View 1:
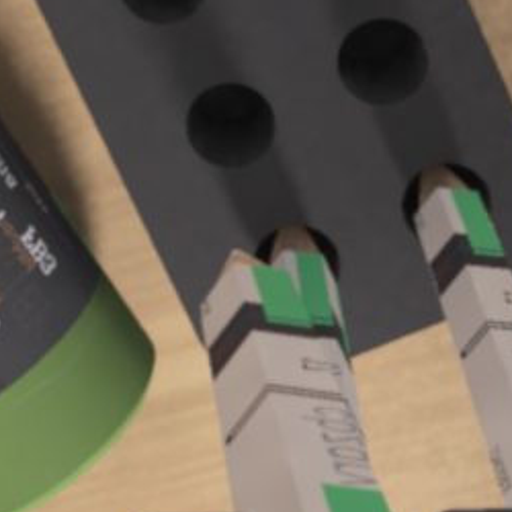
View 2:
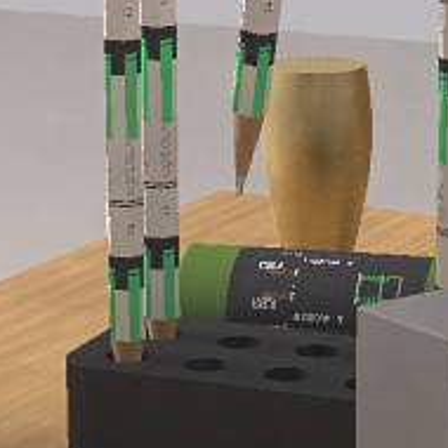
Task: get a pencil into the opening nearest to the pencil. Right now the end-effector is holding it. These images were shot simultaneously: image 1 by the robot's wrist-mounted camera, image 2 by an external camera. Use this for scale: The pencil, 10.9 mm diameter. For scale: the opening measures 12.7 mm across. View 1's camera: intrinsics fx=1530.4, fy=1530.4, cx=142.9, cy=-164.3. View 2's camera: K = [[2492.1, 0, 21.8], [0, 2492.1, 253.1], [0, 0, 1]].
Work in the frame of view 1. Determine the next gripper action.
Tilt the pencil's tail end 3 degrees left and 12 degrees farther from the camera, pivoting on its leading end. Then slide it straight in.
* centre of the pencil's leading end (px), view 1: (236,254)
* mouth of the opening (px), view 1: (230,125)
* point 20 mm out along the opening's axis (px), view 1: (233,181)
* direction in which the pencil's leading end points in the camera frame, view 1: [-0.01, 0.04, 1.00]
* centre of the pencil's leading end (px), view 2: (238,195)
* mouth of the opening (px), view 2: (238,342)
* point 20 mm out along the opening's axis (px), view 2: (238,272)
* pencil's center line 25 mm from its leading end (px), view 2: (249,111)
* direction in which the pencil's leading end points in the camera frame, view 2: [-0.07, 0.90, 0.44]
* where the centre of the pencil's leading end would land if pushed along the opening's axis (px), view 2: (239,342)
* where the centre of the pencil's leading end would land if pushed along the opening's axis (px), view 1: (230,122)
